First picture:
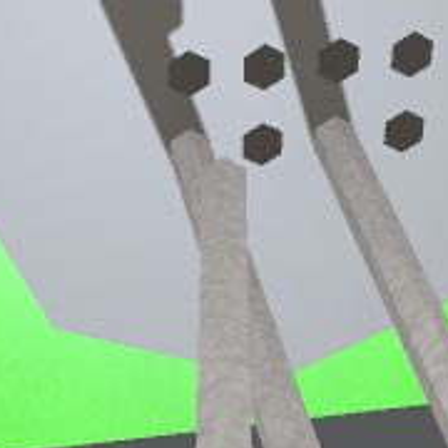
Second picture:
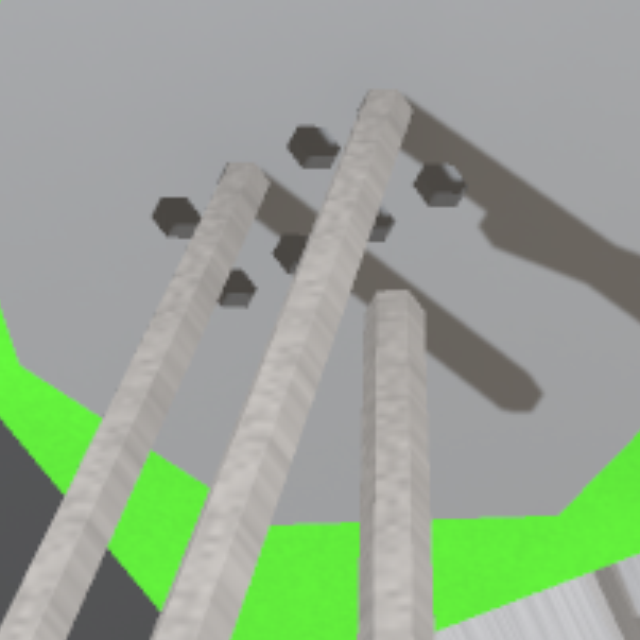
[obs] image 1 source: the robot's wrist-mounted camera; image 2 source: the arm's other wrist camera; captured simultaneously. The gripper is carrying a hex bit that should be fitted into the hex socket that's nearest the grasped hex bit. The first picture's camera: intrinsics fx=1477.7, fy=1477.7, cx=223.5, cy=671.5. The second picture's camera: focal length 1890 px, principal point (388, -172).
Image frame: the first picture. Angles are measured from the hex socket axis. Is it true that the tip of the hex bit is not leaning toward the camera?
Yes
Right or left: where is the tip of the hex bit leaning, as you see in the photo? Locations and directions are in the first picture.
right
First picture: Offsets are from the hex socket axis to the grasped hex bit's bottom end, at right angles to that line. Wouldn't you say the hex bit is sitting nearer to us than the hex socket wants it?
No
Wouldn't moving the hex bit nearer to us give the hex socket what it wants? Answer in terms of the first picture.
Yes
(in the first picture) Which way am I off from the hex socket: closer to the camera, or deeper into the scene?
Deeper into the scene.
